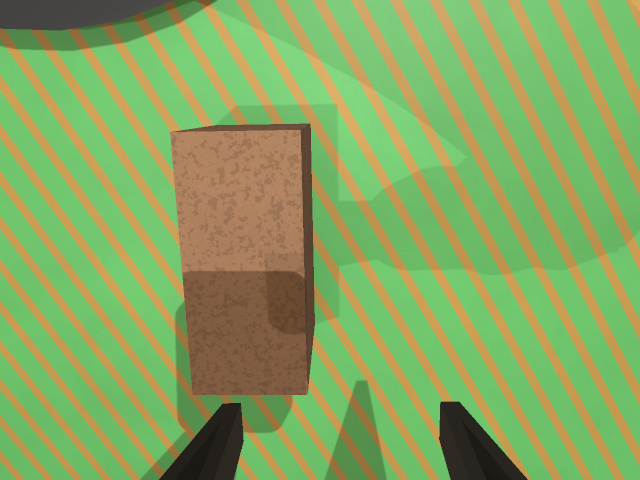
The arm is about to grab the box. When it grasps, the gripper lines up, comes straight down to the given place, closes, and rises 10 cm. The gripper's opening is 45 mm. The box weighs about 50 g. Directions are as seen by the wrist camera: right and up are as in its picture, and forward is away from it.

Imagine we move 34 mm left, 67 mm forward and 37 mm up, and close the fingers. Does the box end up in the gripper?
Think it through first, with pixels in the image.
Open fingertips: (173, 254) and (299, 252)
Their height above the table: 37 mm
Way in: a finger hits the box at (293, 256).
Answer: No.

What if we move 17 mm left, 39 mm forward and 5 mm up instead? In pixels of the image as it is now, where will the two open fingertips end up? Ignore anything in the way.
(204, 362) and (352, 361)

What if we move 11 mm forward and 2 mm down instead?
(249, 416) and (429, 414)

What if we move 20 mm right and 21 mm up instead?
(327, 332) and (526, 329)

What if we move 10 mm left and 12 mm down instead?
(200, 476) and (397, 475)
